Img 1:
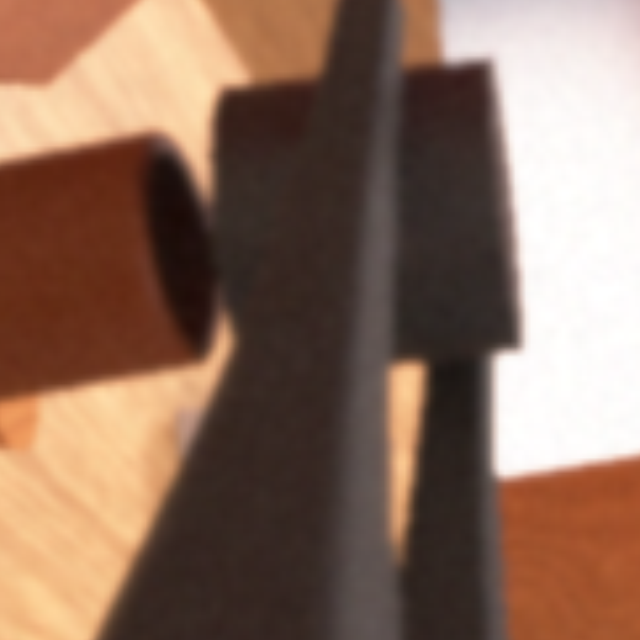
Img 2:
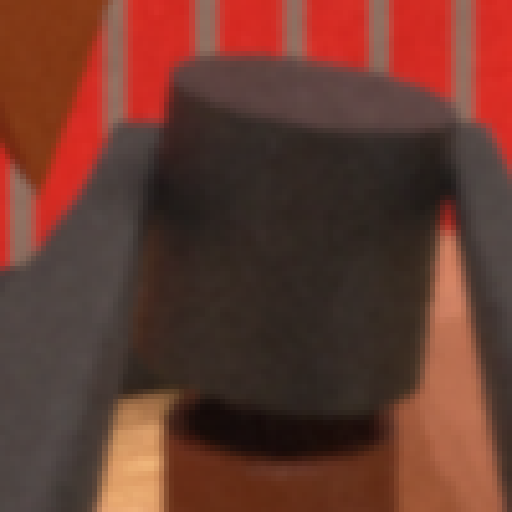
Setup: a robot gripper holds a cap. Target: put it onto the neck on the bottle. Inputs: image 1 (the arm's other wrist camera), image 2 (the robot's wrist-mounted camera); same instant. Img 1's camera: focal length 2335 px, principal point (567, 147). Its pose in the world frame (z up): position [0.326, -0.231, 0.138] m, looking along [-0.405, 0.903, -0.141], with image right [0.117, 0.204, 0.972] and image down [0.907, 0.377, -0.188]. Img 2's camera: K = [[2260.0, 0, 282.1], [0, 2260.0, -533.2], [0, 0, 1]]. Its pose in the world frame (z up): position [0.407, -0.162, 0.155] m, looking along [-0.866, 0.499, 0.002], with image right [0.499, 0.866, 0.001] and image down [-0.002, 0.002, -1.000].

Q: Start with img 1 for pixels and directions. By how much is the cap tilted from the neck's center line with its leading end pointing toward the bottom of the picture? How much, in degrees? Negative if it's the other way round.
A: -5
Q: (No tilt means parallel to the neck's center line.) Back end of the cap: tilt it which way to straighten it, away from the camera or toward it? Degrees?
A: Toward the camera, 7°
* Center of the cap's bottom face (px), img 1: (238, 233)
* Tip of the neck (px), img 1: (183, 246)
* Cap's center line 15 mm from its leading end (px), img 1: (436, 212)
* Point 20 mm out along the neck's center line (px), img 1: (439, 197)
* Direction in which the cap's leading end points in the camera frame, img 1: [-0.99, 0.11, 0.03]
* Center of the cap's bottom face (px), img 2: (277, 359)
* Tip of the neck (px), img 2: (280, 417)
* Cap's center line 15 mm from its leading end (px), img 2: (304, 161)
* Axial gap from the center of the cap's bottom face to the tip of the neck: 4 mm
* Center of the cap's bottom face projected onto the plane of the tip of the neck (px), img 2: (277, 417)
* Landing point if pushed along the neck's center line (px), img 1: (182, 244)
